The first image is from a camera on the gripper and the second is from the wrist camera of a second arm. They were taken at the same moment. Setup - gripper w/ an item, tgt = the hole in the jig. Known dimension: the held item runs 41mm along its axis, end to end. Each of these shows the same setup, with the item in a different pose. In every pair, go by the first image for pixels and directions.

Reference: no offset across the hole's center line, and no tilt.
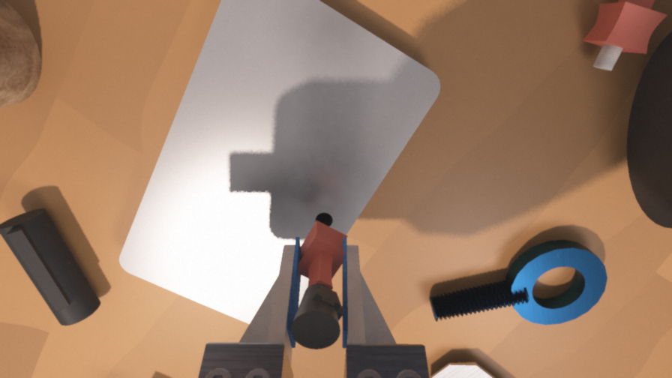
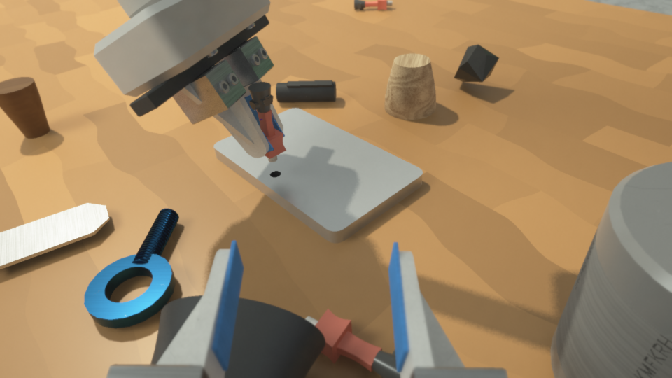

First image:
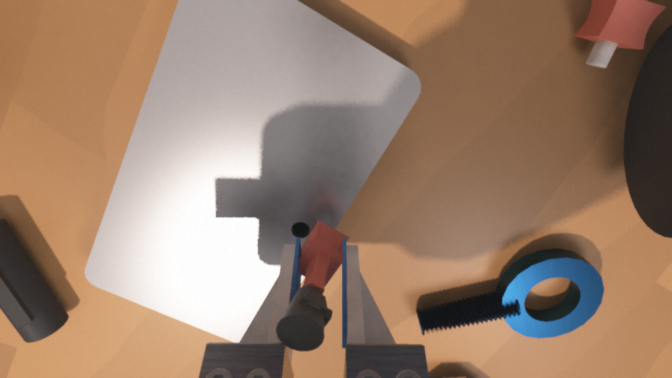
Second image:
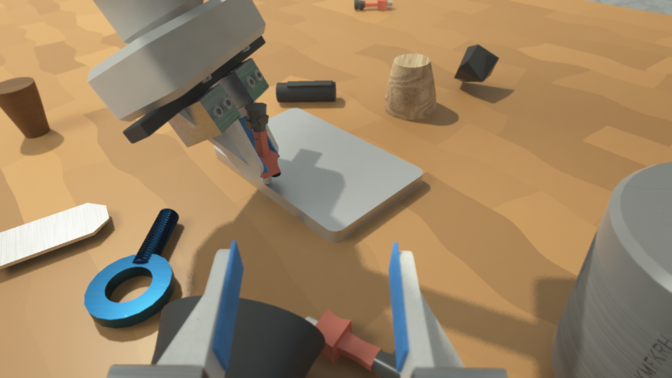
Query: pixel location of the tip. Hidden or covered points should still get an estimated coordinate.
(327, 233)

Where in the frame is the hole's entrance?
(300, 230)

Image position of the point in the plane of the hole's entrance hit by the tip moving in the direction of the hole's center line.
(327, 231)

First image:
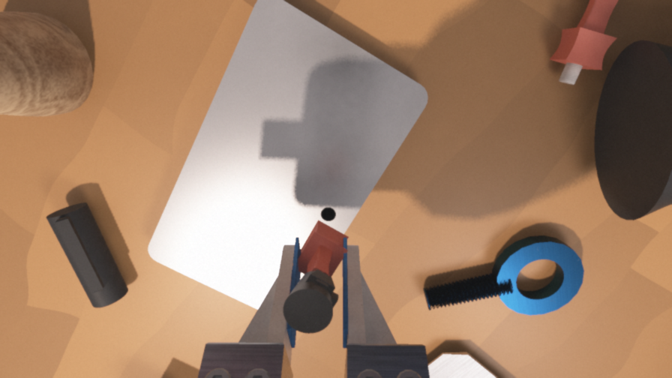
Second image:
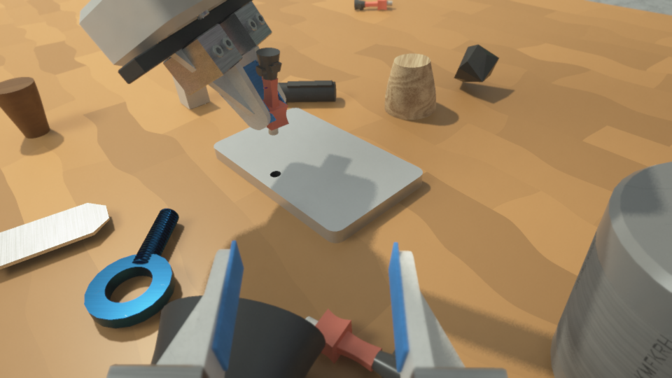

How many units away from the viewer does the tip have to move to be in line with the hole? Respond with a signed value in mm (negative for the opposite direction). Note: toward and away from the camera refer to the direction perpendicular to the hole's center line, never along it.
+3

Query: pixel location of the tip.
(325, 237)

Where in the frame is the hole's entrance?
(328, 214)

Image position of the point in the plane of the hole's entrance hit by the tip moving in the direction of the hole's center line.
(328, 206)

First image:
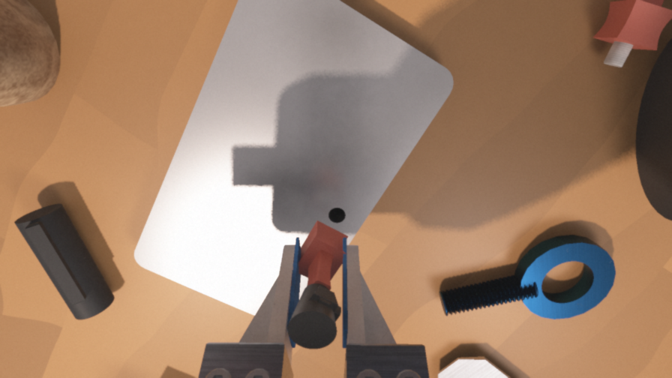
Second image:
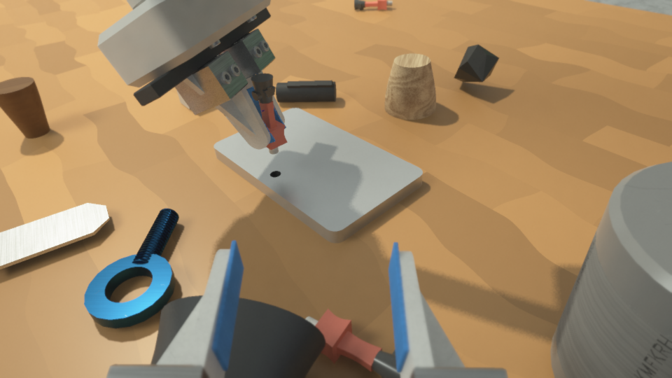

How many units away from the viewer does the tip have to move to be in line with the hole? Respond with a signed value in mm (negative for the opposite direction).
-1

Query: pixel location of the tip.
(324, 234)

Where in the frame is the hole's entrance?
(336, 215)

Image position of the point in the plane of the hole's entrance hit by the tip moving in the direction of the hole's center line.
(325, 217)

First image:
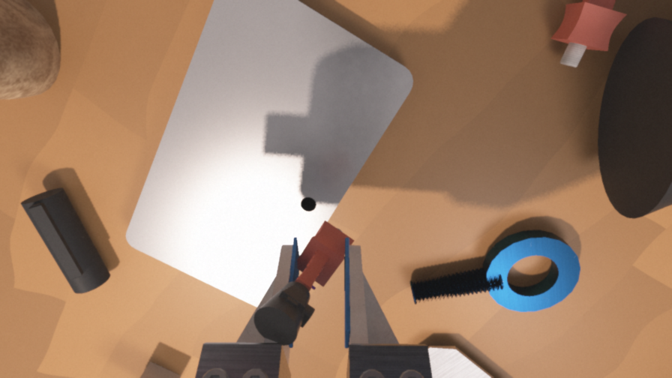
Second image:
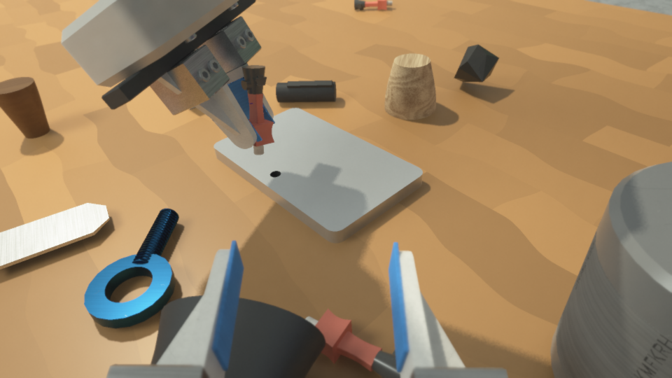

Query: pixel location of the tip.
(336, 234)

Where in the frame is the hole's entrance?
(308, 204)

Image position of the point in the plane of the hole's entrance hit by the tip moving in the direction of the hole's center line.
(340, 205)

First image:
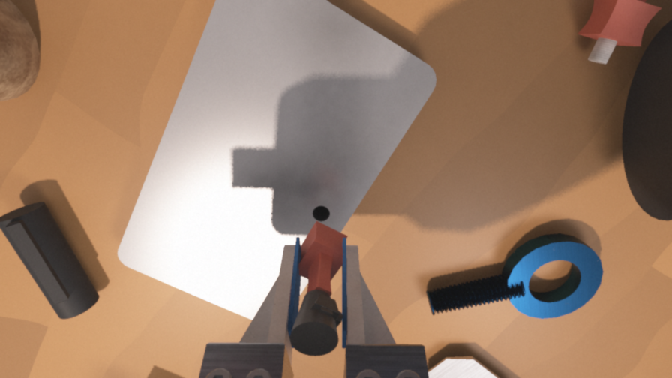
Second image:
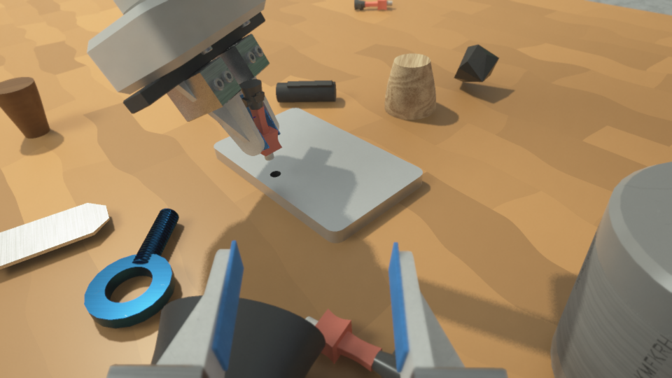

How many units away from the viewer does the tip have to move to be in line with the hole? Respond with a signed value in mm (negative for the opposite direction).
-1

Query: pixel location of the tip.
(323, 232)

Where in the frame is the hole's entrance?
(321, 213)

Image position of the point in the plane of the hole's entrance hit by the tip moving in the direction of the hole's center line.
(324, 216)
